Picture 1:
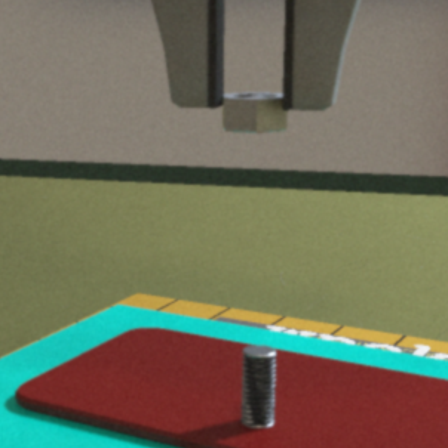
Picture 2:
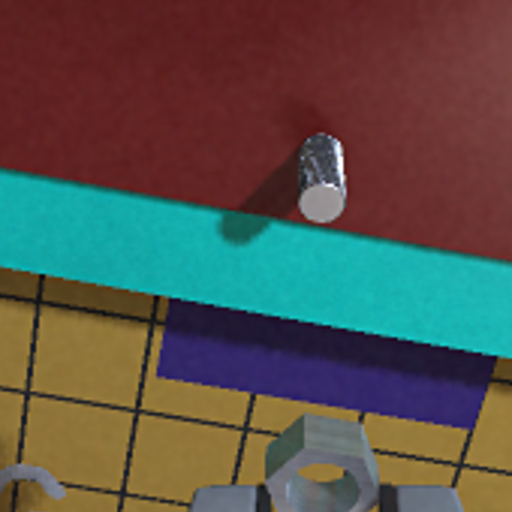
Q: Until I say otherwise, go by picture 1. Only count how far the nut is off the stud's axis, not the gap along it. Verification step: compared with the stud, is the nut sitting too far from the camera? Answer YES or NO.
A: NO
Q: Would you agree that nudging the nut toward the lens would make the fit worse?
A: Yes
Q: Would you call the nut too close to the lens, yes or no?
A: Yes
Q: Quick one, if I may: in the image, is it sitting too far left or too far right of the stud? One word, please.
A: left
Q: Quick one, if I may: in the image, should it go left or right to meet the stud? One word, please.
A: right
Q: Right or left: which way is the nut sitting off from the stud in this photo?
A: left
